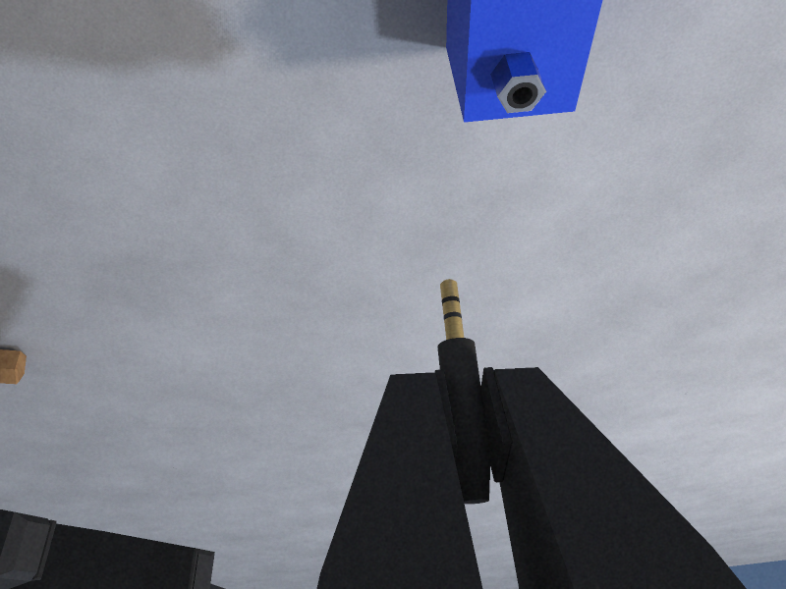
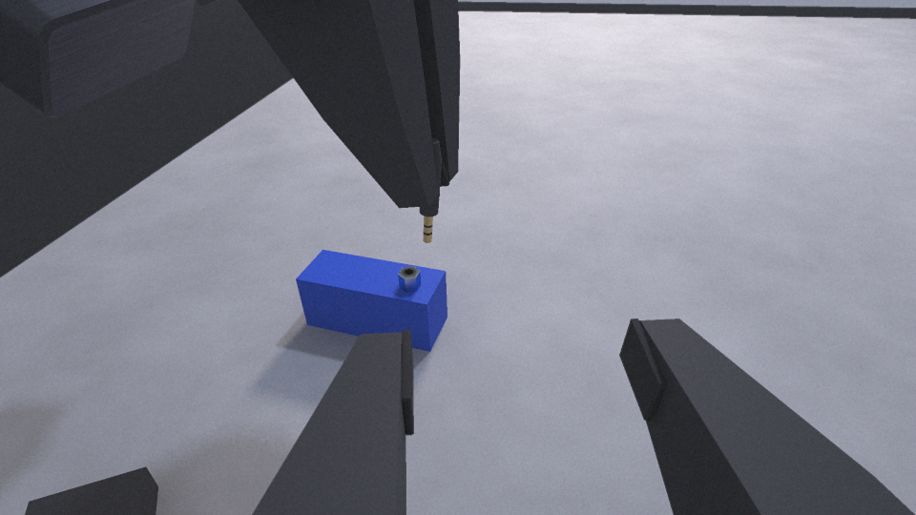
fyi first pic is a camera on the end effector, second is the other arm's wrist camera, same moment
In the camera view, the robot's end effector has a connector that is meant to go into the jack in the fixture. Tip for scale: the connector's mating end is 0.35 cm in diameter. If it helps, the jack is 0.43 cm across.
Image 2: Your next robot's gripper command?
Tilt the connector's back end 5.1 deg left and 4.0 deg away from the camera, pivoting on its tip. Shift the connector 0.87 cm left and 2.54 cm away from the camera. Then push it straight in.
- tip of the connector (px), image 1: (448,281)
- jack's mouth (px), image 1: (522,95)
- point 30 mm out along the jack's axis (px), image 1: (557,200)
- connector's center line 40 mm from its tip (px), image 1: (473,484)
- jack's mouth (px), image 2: (409,271)
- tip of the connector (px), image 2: (427,241)
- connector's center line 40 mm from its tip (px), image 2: (431,148)
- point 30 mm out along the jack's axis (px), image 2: (403,216)
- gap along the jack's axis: 3.28 cm
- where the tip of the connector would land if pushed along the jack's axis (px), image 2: (431,305)
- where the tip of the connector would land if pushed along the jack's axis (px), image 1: (428,169)
